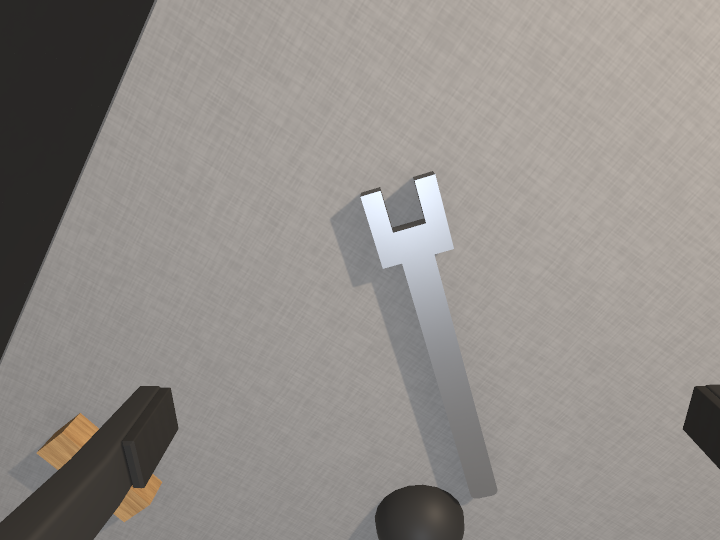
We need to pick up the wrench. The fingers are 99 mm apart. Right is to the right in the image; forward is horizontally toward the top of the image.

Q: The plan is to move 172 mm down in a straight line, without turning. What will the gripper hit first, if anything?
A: Nothing
